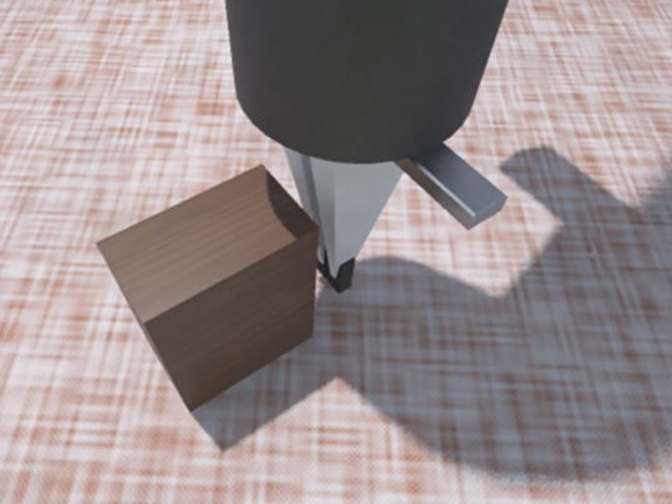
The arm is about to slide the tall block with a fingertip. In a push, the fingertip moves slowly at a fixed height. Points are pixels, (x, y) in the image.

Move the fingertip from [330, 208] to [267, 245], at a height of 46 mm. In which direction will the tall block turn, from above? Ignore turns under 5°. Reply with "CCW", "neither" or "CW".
neither
